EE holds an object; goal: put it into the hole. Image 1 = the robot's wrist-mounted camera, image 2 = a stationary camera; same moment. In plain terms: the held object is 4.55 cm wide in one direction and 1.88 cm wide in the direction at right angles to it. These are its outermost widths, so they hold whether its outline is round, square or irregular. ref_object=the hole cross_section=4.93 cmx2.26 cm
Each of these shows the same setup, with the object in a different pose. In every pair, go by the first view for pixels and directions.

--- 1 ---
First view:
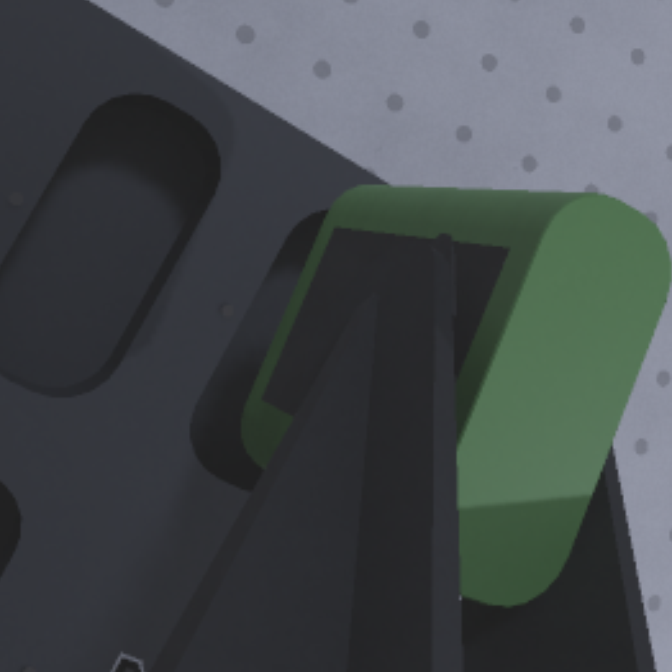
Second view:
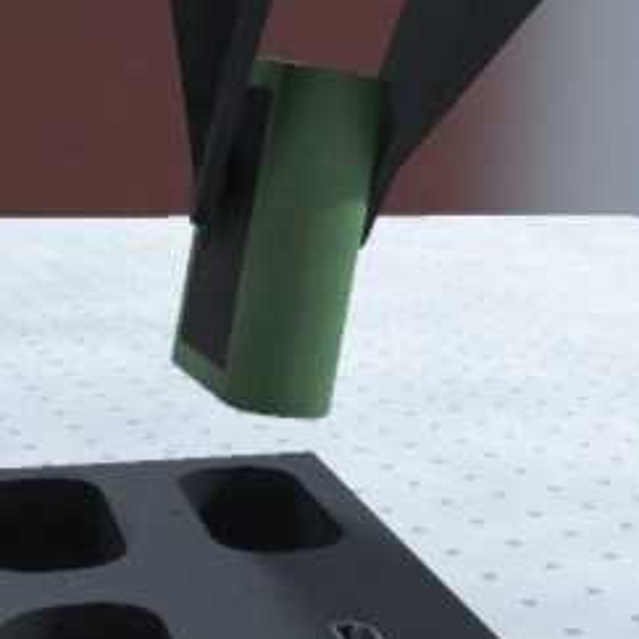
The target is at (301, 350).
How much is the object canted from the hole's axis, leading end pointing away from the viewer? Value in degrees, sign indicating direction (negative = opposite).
-7
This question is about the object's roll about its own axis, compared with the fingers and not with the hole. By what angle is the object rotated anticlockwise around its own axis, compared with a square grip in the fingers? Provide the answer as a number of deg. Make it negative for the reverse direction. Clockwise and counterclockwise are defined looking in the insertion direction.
13

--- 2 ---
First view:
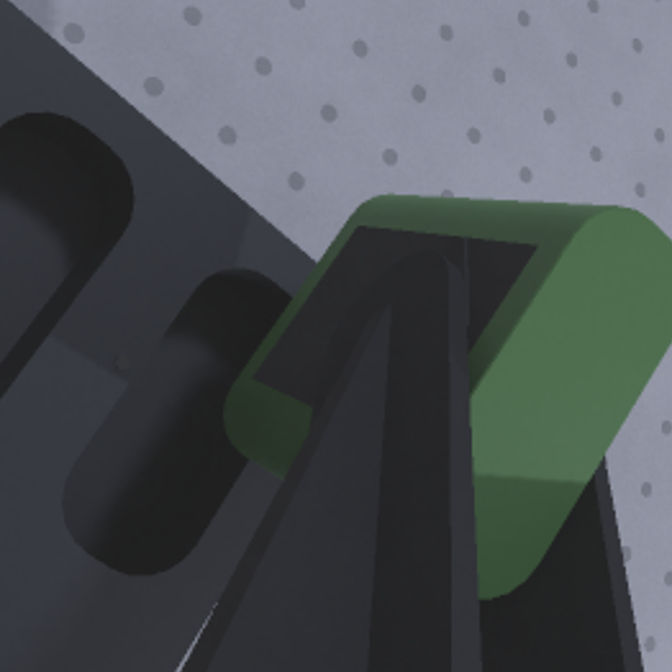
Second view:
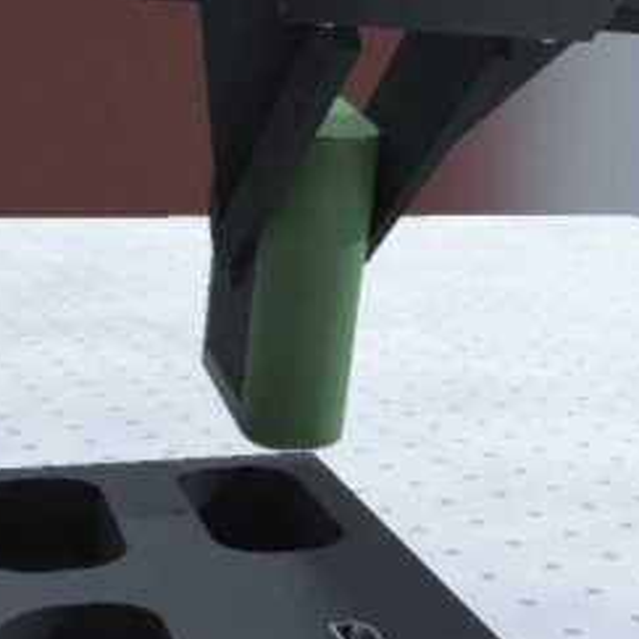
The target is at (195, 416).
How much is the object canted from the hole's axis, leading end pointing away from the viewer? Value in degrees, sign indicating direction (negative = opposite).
7
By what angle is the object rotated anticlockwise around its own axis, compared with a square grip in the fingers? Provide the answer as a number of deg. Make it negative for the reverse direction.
0
